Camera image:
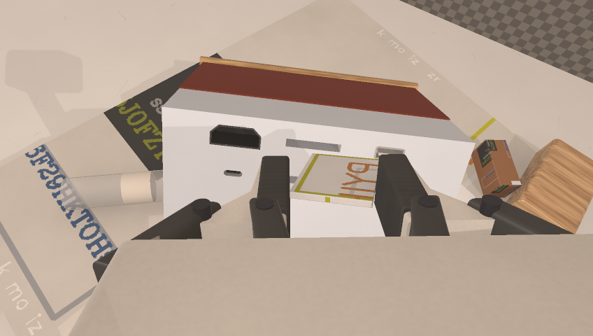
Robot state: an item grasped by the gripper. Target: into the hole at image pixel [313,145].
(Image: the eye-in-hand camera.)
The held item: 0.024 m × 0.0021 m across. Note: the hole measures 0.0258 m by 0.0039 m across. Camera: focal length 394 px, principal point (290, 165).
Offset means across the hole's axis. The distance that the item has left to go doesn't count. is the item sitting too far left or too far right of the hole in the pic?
too far right

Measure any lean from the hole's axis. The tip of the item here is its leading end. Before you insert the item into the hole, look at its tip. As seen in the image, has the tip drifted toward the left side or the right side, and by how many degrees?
The right side, 15 degrees

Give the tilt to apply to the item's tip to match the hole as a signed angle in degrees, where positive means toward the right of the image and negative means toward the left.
-15°

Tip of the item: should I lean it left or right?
Left.

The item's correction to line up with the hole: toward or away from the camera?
Away

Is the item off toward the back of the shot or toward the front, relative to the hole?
Toward the front

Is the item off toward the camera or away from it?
toward

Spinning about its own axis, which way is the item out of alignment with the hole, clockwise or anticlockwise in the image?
It's out anticlockwise.

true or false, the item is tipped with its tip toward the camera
false

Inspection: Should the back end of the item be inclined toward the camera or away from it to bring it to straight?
The back end should be inclined 6° away from the camera.

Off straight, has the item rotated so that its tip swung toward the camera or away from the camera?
Away from the camera
